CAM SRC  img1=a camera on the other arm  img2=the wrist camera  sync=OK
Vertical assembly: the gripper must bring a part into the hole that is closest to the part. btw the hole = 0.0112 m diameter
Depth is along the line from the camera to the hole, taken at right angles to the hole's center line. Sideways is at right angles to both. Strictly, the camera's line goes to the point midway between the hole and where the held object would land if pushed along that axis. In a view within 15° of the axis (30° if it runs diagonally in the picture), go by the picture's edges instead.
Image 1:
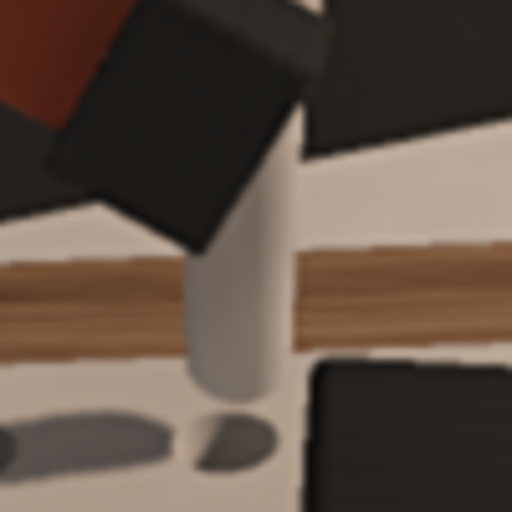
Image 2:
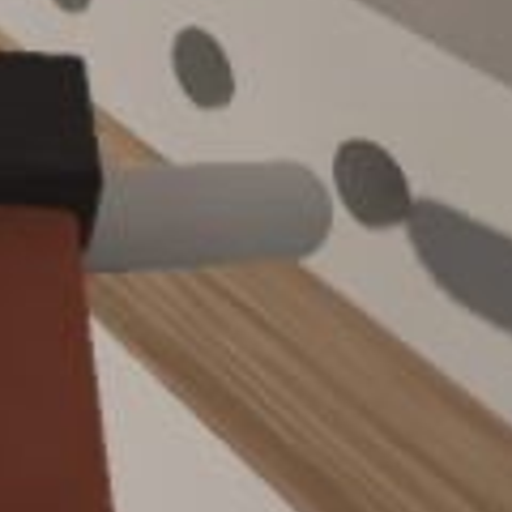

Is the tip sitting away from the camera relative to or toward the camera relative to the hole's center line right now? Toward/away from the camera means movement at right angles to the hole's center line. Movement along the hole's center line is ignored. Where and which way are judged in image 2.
away
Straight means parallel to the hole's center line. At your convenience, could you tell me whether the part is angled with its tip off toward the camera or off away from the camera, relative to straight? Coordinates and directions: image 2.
Away
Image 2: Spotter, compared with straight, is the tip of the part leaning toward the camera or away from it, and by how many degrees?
Away from the camera, 11°
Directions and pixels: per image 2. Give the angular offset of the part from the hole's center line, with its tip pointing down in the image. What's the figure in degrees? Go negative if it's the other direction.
15
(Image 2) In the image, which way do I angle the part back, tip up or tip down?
Tip up
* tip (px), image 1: (237, 367)
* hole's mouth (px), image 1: (225, 442)
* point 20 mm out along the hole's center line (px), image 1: (213, 278)
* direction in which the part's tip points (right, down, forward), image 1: [-0.01, 0.65, 0.76]
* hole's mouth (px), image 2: (371, 186)
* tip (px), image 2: (298, 209)
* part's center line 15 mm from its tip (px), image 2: (193, 214)
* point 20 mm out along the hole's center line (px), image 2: (230, 248)
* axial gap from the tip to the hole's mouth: 8.8 mm
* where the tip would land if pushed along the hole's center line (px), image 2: (358, 183)
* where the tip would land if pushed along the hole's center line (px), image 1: (242, 437)
